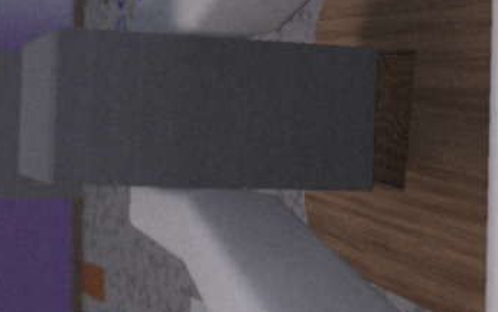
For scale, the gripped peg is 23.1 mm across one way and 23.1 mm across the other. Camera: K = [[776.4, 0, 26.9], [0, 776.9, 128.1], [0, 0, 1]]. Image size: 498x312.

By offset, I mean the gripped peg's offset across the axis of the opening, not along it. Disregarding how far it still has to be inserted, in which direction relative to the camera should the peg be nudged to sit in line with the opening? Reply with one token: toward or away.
away
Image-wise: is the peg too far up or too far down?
Too far down
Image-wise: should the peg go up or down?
Up
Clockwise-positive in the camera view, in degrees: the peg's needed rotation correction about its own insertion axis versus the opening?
5°
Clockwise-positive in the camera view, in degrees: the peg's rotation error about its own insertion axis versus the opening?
-5°
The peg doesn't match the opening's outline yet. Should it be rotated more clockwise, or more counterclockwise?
It should be rotated more clockwise.
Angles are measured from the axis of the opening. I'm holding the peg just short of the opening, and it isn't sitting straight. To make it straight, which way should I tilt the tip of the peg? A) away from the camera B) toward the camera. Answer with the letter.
B
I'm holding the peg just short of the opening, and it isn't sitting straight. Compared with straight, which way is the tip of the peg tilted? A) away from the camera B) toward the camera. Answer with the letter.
A
